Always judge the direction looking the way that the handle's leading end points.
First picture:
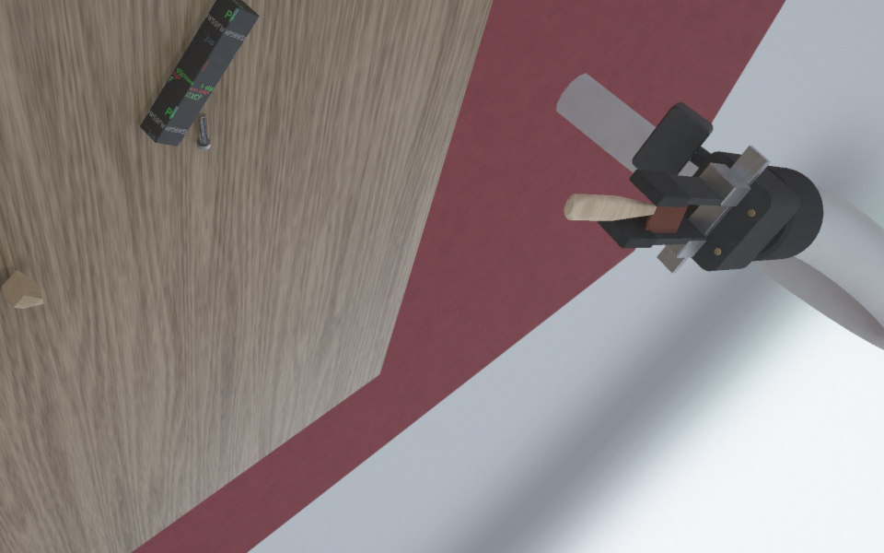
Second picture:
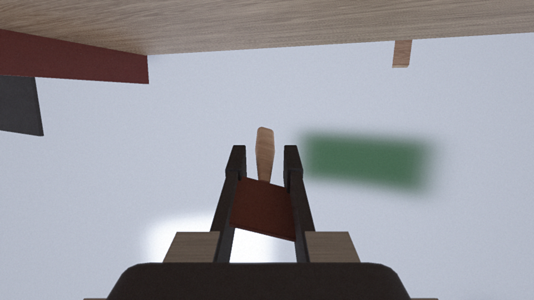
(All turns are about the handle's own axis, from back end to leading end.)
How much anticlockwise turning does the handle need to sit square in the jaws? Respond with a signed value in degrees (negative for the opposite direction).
17
